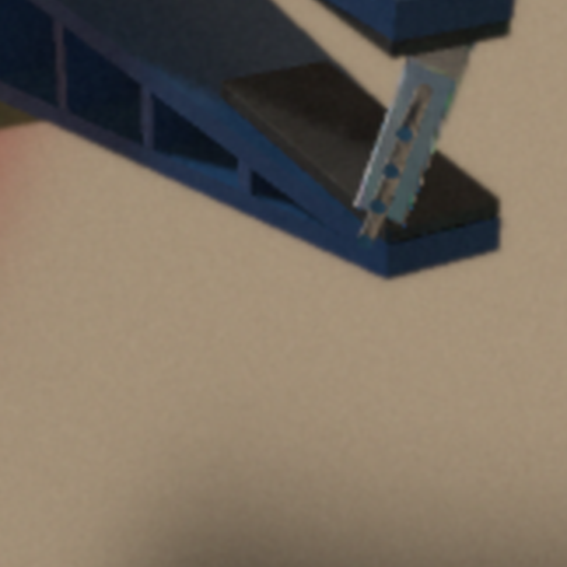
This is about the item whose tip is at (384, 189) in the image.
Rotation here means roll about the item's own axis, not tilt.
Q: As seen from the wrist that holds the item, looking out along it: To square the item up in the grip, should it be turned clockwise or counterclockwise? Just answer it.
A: Clockwise
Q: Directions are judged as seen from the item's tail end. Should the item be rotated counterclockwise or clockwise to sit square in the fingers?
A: Clockwise
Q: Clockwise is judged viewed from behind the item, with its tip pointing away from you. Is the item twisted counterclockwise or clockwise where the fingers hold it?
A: Counterclockwise
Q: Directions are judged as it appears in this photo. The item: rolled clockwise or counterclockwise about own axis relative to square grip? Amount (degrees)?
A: Clockwise, 16 deg
